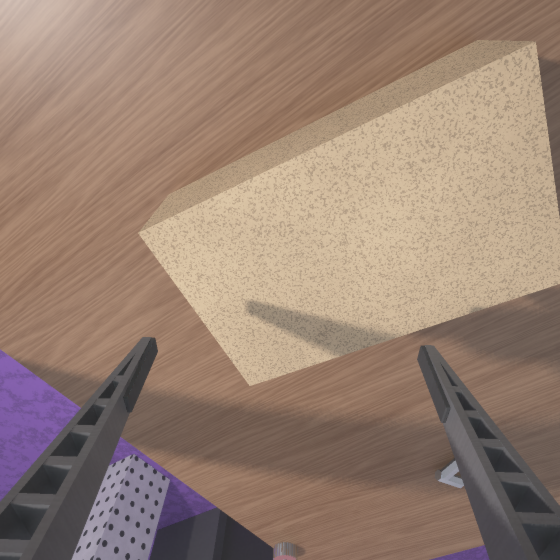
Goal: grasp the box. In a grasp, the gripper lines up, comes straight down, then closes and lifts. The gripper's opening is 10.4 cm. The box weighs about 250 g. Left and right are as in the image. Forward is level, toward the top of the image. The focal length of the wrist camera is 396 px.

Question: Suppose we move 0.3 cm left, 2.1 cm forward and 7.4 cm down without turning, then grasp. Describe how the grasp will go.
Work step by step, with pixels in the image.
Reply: Open fingertips: [186, 222] and [382, 227]
Their height above the table: 2.4 cm
Way in: a finger hits the box at [393, 257].
Answer: A finger hits the box on the way in.

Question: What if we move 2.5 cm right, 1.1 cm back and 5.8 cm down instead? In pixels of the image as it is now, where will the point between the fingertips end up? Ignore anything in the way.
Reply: [335, 291]

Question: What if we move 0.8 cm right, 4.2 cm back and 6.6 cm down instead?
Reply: [300, 328]

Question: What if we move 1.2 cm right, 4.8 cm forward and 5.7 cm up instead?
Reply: [341, 359]

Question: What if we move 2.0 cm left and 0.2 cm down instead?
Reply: [236, 344]
